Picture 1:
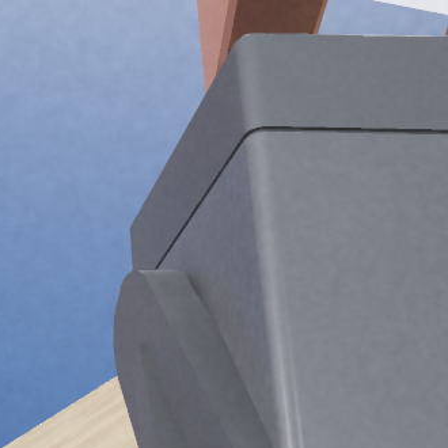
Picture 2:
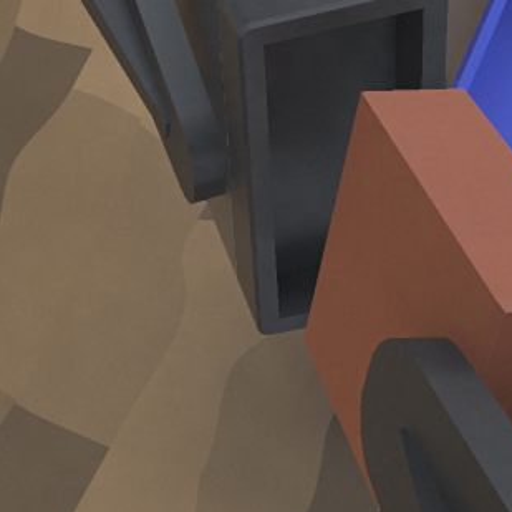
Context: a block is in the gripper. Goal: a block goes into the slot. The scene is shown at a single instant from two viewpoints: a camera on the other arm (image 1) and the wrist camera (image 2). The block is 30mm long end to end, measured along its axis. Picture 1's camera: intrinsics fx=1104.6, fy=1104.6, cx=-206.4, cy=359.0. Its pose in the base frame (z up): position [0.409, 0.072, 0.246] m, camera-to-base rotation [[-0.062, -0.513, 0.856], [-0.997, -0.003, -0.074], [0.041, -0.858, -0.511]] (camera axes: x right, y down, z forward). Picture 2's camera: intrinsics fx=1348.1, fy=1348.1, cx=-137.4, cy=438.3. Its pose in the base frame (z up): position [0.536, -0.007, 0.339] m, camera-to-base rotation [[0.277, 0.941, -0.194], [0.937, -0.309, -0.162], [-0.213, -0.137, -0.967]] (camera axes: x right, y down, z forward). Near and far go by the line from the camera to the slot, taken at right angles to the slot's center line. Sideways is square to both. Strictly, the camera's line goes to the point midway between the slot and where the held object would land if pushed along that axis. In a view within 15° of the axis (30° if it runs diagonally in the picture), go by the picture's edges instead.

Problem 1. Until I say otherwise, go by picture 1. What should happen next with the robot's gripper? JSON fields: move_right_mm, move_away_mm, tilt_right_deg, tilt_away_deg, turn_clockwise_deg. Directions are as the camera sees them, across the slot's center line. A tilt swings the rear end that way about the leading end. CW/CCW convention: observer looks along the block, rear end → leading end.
{"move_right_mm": -0.5, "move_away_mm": 1.1, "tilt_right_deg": 0, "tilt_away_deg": 0, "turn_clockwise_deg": -12}
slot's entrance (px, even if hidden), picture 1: (273, 147)
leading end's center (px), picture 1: (268, 50)
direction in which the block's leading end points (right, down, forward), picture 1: [-0.04, 0.94, -0.33]
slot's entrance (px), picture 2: (345, 176)
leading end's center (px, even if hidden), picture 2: (376, 219)
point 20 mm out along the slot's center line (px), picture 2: (416, 301)
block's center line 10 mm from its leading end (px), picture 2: (413, 285)
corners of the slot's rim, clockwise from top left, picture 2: (263, 45), (423, 7), (416, 291), (279, 318)
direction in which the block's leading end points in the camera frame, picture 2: [-0.02, -0.65, 0.76]
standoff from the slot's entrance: 9 mm
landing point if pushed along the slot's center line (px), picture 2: (344, 164)
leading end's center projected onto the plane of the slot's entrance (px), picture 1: (278, 140)
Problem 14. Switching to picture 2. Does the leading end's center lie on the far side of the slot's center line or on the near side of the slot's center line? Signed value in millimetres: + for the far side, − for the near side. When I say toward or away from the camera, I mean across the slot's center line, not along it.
-1
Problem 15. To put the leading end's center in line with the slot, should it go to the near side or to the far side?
far side
